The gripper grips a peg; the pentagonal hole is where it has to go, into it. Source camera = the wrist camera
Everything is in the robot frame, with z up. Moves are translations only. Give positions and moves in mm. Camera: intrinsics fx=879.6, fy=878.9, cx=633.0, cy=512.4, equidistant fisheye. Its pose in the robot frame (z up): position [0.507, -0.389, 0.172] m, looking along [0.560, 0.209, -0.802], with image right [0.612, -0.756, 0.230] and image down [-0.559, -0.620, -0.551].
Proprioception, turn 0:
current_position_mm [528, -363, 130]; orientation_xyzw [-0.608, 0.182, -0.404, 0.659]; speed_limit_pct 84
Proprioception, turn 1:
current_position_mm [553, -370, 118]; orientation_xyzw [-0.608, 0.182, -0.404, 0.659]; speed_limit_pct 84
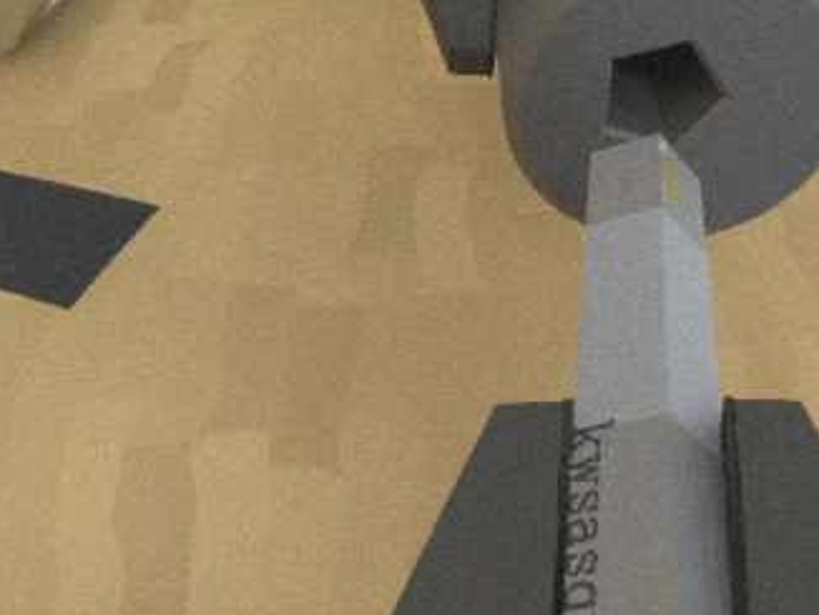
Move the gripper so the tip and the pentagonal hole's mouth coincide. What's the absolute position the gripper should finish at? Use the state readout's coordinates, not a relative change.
[563, -364, 123]
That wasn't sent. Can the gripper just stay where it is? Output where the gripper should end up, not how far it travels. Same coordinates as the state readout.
[553, -370, 118]
